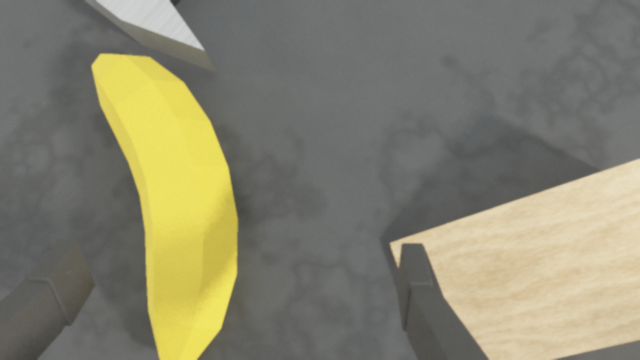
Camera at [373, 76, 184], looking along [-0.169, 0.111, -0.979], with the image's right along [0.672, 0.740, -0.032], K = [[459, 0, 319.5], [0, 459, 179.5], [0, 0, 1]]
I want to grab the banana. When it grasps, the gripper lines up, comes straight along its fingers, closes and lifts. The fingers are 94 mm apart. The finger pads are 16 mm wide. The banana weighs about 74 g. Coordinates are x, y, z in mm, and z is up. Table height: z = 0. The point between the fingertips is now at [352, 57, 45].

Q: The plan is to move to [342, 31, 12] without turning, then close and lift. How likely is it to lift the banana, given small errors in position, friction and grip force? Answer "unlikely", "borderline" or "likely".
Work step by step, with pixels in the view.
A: Open fingertips: [63, 292] and [316, 296]
Their height above the table: 12 mm
Way in: clear.
The fingers overlap it by 17 mm from their tips.
Width at the pads: 30 mm
Once gripped, the pads press on it about 15° from head-on.
Weight: about 74 g
Center of mass: [171, 186]
The pads can hold that.
Answer: likely

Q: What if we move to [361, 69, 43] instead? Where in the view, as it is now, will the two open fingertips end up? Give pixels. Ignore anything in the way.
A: [138, 257] and [447, 260]

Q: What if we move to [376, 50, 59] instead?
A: [95, 346] and [454, 352]

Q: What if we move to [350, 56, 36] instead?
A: [98, 261] and [389, 264]
